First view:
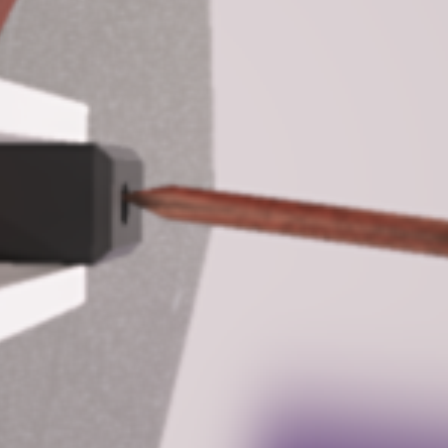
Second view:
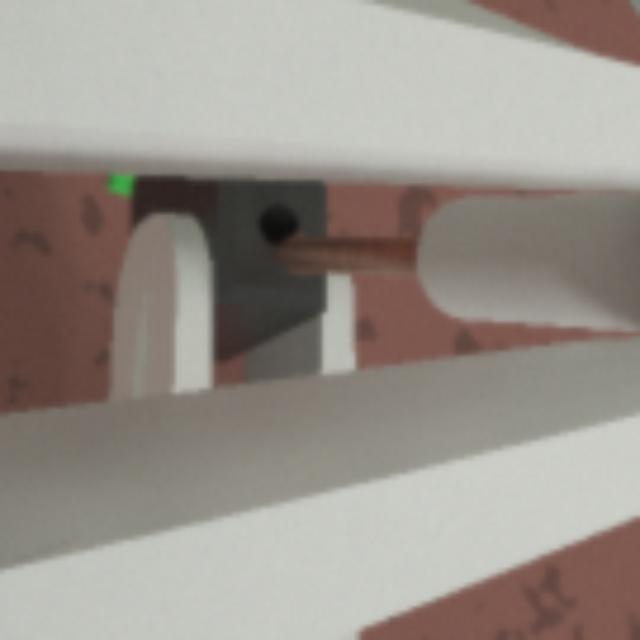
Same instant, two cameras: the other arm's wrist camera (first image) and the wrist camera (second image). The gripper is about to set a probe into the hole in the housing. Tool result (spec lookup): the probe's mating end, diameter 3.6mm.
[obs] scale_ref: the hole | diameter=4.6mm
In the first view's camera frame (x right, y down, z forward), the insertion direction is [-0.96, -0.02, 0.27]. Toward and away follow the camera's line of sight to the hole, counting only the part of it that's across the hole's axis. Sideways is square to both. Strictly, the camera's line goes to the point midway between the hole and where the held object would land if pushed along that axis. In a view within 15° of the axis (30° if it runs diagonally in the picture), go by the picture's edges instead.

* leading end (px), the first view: [121, 196]
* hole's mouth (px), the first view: [124, 204]
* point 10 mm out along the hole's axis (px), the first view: [218, 205]
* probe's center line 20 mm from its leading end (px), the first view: [308, 220]
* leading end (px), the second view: [271, 253]
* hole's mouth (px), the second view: [279, 226]
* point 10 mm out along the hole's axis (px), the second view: [317, 202]
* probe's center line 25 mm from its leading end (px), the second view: [394, 256]
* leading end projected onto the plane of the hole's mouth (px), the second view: [270, 253]
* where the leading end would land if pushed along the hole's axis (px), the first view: [119, 196]

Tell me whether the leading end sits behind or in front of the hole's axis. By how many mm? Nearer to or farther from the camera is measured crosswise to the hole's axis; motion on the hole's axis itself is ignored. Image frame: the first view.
in front, 3.1 mm

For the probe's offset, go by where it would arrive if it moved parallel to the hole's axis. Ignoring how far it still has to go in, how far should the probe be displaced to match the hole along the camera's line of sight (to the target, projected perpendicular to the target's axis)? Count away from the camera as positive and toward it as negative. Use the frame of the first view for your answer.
+3.1 mm

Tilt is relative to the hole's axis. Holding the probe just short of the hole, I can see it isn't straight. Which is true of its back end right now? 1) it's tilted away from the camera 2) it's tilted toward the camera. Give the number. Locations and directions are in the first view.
2

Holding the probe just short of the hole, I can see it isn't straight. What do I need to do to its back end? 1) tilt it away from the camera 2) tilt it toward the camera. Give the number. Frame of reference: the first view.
1

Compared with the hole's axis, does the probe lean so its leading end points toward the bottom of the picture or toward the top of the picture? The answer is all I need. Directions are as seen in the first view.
up

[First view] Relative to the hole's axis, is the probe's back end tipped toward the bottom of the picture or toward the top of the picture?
down

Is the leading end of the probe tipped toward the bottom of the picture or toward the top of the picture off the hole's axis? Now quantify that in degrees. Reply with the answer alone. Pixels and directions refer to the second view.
up, 13.8°

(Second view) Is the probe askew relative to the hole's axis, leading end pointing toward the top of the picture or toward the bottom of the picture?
up
